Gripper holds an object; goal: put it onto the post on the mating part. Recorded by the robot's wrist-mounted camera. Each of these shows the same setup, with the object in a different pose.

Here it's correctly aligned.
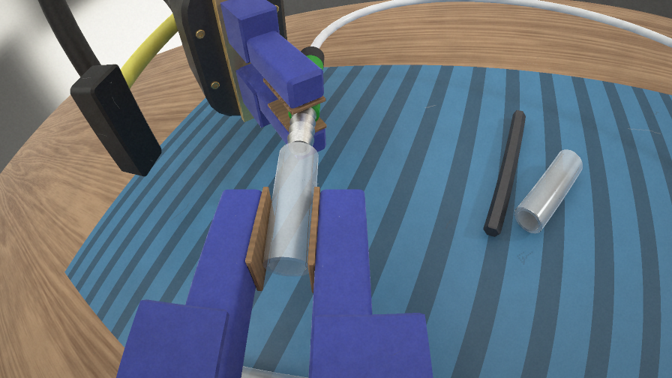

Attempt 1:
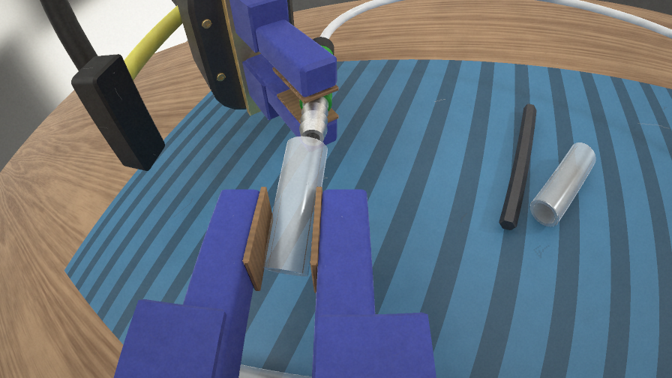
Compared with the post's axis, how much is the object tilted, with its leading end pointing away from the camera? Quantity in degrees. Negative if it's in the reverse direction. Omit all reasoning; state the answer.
-16

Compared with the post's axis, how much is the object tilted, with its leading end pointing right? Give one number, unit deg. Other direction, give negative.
5
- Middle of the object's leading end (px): [307, 146]
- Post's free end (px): [312, 137]
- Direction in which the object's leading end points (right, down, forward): [0.13, -0.92, 0.36]

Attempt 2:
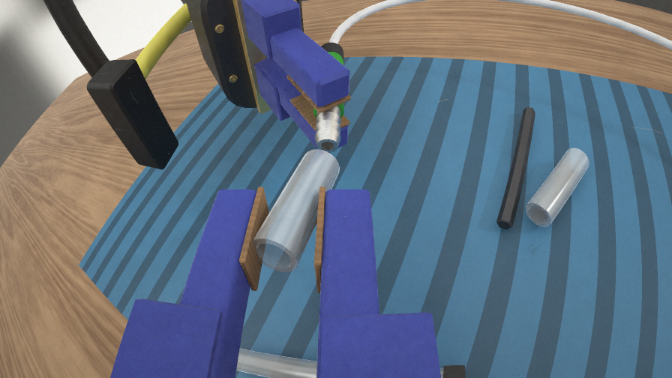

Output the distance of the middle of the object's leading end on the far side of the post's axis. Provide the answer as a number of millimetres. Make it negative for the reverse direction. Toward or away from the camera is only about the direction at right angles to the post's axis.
0.4

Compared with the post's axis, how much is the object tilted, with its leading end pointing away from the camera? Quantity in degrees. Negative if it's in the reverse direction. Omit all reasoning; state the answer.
14

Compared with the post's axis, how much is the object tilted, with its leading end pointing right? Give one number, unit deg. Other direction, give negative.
16
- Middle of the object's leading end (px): [321, 165]
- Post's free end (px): [327, 146]
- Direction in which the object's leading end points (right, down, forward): [0.27, -0.63, 0.72]

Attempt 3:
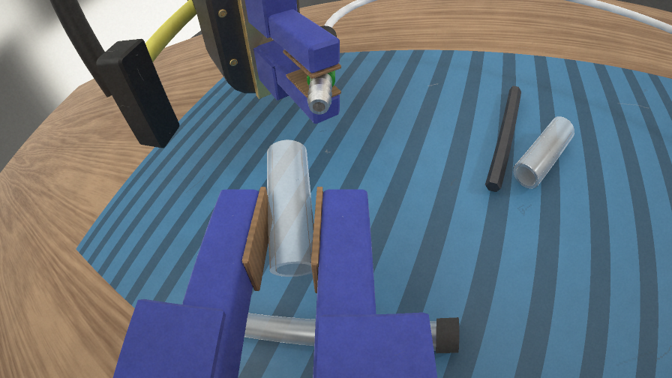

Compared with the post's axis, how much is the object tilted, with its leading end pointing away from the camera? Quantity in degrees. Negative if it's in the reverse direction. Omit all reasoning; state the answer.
-4

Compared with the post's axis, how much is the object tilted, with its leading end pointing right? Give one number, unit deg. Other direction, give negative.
-8
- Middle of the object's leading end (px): [286, 152]
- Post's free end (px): [318, 106]
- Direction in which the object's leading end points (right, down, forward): [-0.12, -0.85, 0.52]

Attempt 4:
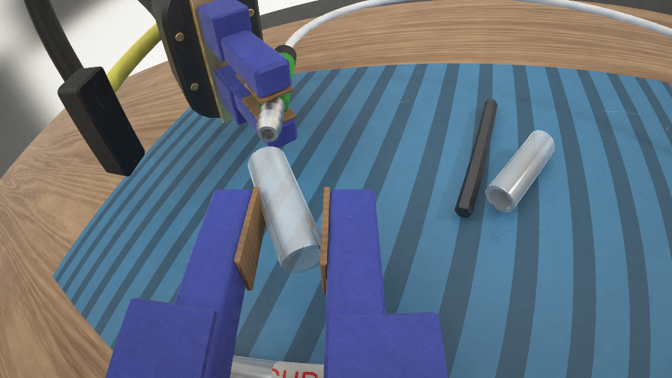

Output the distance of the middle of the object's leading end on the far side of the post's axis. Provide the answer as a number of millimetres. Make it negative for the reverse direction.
2.7

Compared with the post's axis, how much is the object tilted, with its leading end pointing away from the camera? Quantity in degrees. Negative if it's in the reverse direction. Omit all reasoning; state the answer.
7

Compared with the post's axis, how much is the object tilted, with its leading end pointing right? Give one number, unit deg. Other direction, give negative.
-20
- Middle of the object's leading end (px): [266, 161]
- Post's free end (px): [267, 134]
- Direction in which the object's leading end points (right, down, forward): [-0.38, -0.70, 0.60]

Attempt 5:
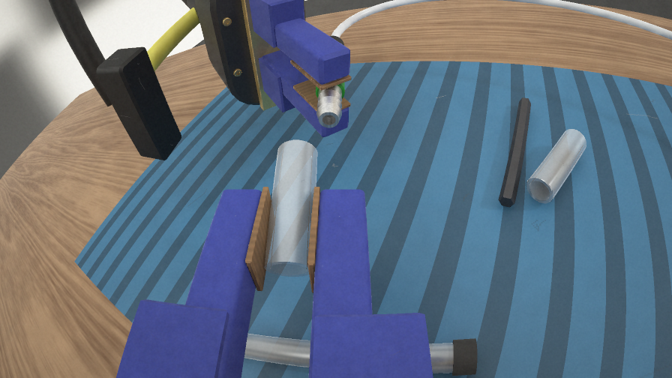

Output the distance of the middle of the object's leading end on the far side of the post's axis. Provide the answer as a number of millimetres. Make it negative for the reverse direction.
1.5

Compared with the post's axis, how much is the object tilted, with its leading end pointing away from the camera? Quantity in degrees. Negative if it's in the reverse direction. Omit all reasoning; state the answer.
-7

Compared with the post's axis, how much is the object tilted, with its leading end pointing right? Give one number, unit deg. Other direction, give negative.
-1
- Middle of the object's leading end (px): [297, 152]
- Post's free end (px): [328, 120]
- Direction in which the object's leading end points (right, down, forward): [0.00, -0.85, 0.53]

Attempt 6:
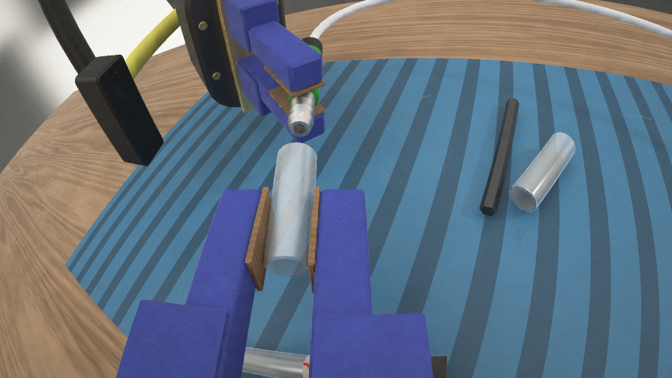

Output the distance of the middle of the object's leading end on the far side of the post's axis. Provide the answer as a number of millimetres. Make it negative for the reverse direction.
2.2

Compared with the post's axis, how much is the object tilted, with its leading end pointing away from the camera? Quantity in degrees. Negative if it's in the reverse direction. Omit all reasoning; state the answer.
1

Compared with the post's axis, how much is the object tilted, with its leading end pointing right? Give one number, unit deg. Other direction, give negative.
-1
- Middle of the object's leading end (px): [297, 155]
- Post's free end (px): [299, 129]
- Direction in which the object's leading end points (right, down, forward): [-0.01, -0.79, 0.61]

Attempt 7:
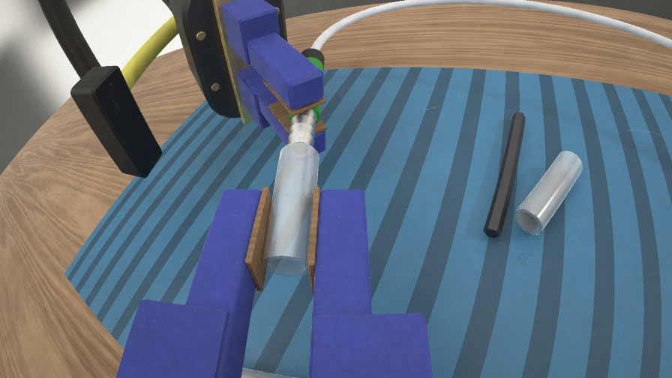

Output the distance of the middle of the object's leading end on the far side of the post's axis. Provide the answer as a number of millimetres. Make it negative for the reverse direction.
-0.1

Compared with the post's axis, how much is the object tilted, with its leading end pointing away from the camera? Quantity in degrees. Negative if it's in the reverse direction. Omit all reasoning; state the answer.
0

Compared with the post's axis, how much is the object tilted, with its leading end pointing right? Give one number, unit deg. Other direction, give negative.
0
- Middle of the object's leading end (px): [299, 156]
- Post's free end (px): [299, 149]
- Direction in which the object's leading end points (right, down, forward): [0.02, -0.79, 0.61]
